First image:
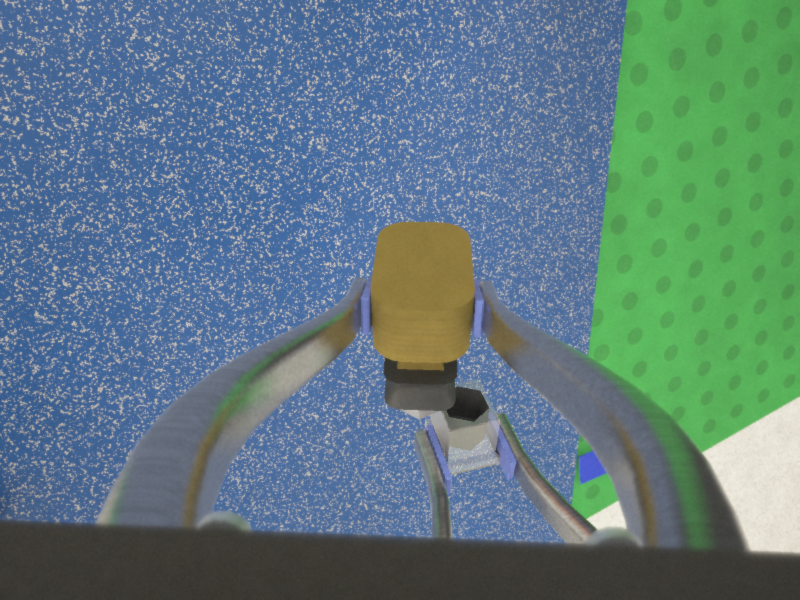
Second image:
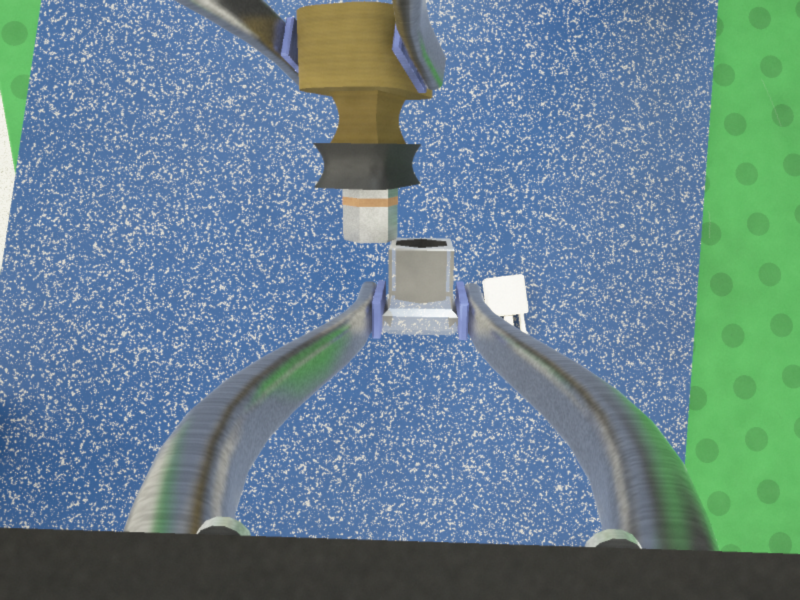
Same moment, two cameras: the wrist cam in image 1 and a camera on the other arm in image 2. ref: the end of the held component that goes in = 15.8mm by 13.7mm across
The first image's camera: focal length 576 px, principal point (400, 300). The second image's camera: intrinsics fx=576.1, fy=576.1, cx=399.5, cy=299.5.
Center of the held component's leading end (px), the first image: (419, 402)
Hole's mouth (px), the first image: (465, 403)
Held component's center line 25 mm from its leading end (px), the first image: (421, 348)
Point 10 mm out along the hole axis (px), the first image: (467, 382)
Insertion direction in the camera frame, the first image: [0.00, 0.78, 0.62]
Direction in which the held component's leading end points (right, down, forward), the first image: [0.00, 0.78, 0.62]
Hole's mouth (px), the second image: (421, 243)
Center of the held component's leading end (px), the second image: (370, 239)
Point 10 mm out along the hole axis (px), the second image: (422, 207)
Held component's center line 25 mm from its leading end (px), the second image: (370, 150)
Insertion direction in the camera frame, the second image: [-0.01, 0.97, 0.26]
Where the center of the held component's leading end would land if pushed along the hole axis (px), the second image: (370, 239)
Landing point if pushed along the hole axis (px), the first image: (419, 402)

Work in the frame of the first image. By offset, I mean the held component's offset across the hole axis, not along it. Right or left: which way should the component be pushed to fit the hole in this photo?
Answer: It should be pushed to the right.

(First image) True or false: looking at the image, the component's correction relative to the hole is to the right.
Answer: True

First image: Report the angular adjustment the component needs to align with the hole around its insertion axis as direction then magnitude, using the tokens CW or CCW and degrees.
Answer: CCW 18

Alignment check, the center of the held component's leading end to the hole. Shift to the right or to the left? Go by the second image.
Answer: Right

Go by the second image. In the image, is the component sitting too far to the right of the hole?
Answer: No
